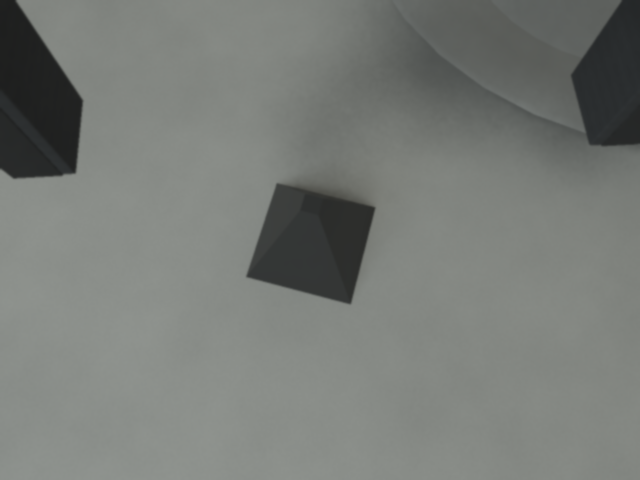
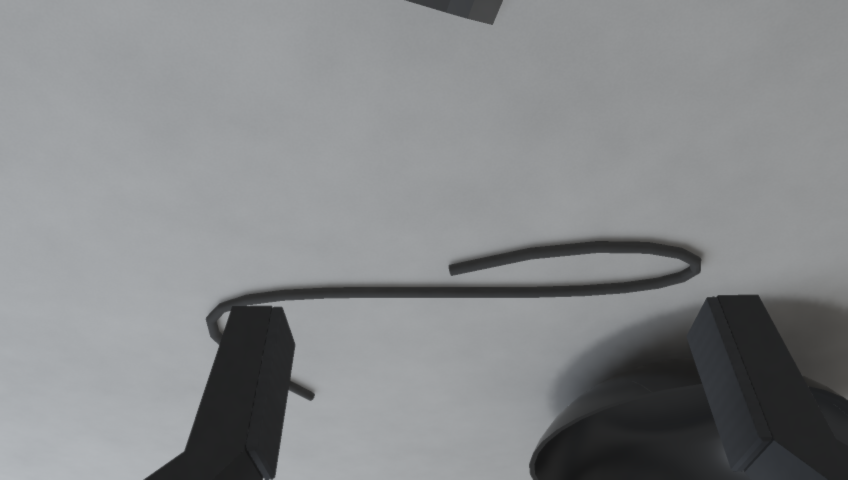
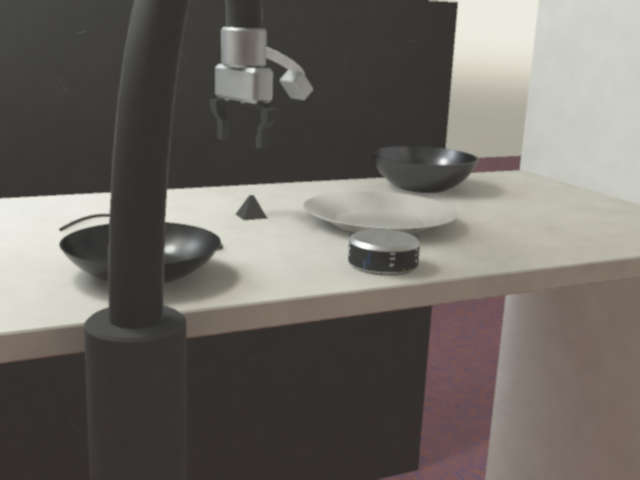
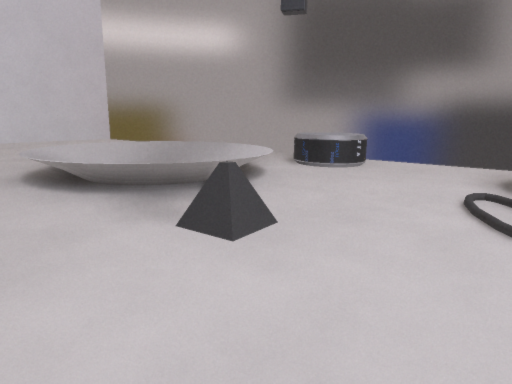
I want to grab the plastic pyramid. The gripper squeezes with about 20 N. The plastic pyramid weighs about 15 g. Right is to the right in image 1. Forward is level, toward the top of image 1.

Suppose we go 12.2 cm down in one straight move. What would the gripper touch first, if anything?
The table
